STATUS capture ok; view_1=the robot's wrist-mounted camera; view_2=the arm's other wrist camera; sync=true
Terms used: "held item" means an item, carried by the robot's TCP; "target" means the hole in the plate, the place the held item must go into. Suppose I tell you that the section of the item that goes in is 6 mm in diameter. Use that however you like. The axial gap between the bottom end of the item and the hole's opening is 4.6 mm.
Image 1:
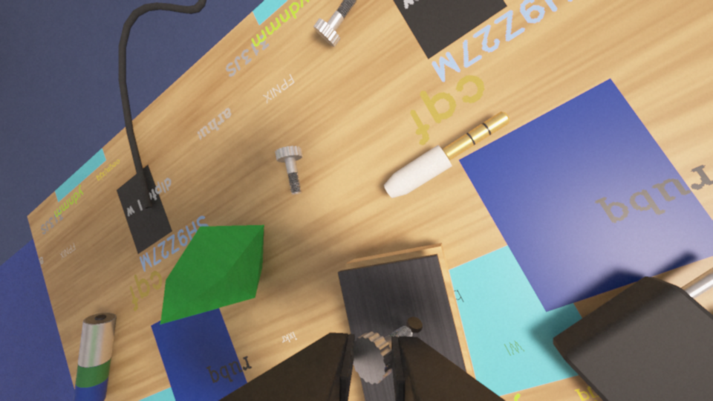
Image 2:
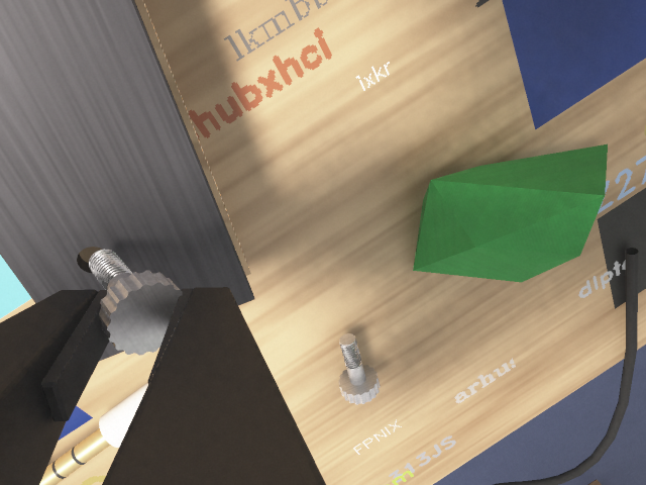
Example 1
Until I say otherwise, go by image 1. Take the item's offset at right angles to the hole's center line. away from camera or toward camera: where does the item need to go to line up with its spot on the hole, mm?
toward camera, 3 mm
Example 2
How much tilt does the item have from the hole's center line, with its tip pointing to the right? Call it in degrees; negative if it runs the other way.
20
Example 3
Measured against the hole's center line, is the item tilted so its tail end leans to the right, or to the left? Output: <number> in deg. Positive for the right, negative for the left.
-20
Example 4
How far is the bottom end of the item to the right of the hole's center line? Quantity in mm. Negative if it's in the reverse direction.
-2
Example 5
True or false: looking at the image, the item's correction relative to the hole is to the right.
True
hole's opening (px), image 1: (414, 324)
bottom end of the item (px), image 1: (406, 333)
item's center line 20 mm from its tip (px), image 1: (376, 353)
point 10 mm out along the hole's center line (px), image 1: (410, 336)
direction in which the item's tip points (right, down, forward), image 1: [0.65, 0.02, 0.76]
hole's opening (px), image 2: (93, 260)
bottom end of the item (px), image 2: (102, 261)
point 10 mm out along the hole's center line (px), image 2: (89, 284)
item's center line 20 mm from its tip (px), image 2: (139, 306)
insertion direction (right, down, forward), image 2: [-0.31, -0.46, 0.83]
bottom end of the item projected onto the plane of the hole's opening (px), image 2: (104, 250)
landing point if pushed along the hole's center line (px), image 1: (408, 328)
